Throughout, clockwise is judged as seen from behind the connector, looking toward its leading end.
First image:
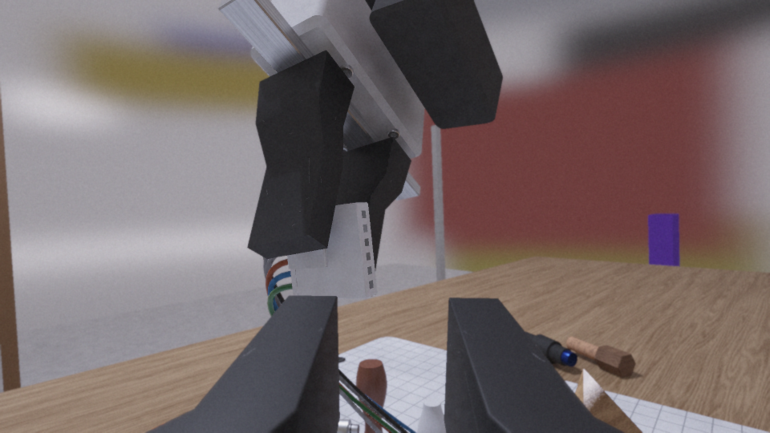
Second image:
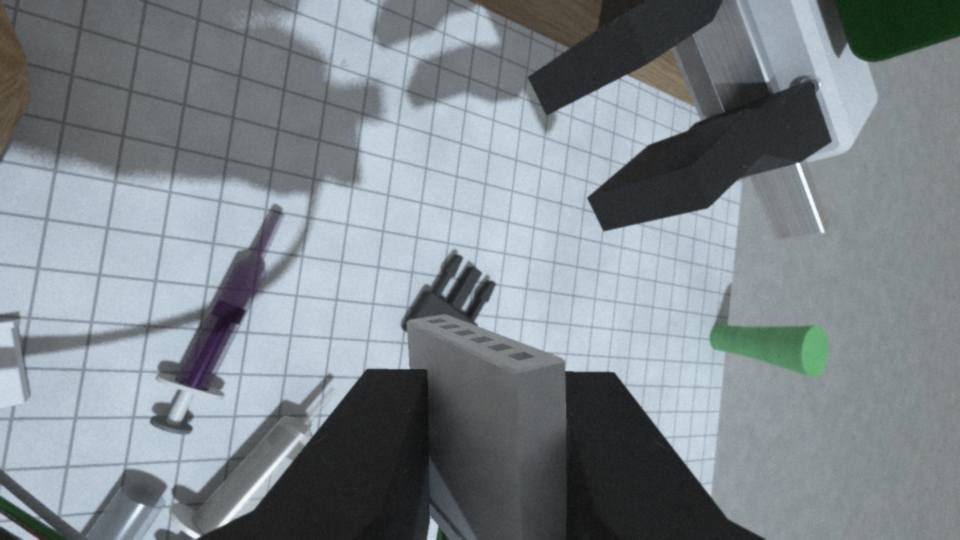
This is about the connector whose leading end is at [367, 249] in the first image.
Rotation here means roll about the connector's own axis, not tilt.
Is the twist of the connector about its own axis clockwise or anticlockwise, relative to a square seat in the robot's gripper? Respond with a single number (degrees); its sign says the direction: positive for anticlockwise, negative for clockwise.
-31.9
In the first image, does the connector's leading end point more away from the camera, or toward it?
toward
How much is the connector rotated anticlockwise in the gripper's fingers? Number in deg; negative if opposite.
-31.9
